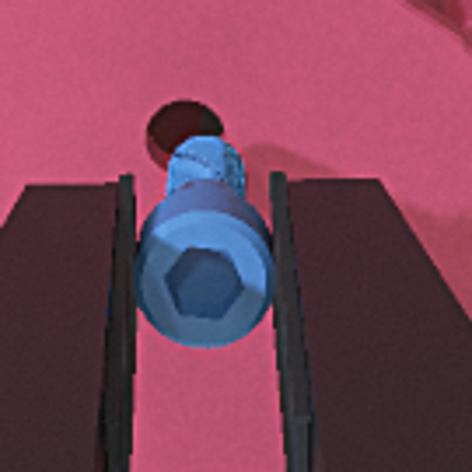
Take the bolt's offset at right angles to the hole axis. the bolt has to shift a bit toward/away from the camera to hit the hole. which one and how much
toward, 0.8 mm

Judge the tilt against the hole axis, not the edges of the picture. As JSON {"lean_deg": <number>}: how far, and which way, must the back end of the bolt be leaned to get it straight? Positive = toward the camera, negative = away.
{"lean_deg": -5}

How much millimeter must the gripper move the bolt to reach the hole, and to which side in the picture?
1.6 mm to the left
